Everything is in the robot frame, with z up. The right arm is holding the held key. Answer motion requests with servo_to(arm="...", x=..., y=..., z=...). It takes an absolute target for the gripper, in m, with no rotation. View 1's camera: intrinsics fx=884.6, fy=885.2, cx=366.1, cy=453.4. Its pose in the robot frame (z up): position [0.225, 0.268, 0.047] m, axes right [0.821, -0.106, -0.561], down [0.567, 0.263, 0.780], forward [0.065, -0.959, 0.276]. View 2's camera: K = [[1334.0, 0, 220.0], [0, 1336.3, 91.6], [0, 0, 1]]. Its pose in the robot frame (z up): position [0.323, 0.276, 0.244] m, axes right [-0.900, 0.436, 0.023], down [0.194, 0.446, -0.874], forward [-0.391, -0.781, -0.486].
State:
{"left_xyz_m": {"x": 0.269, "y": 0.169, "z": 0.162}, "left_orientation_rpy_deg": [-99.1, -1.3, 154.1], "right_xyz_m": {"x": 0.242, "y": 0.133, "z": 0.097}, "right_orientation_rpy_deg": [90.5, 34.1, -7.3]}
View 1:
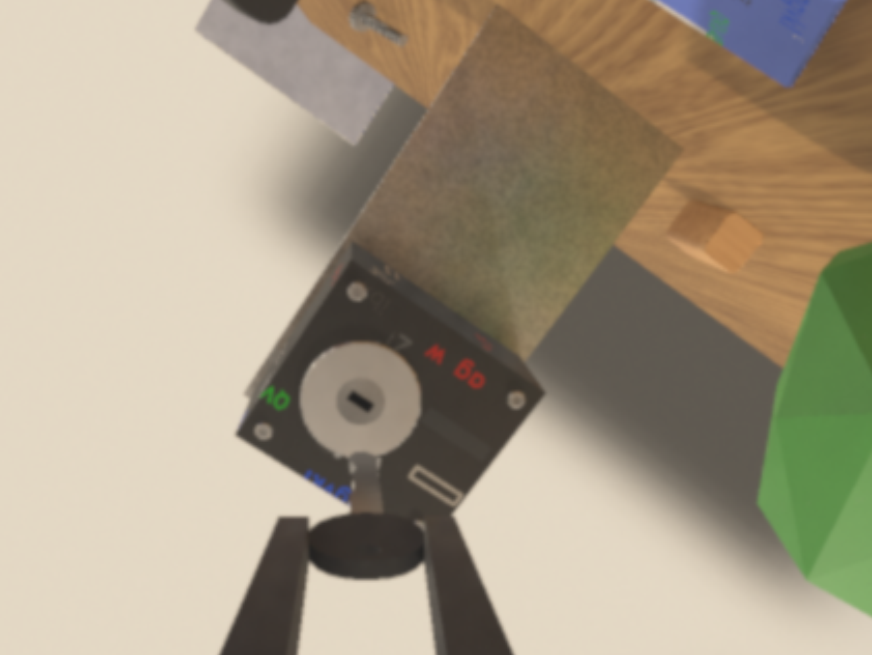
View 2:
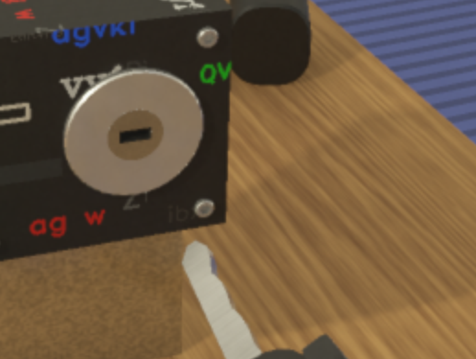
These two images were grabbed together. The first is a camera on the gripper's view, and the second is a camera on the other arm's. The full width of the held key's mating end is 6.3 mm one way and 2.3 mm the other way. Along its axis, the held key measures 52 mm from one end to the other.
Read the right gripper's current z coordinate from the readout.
0.097 m
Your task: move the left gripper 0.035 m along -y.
servo_to(arm="left", x=0.269, y=0.134, z=0.162)
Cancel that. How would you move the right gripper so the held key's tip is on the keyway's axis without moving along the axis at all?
servo_to(arm="right", x=0.242, y=0.133, z=0.097)
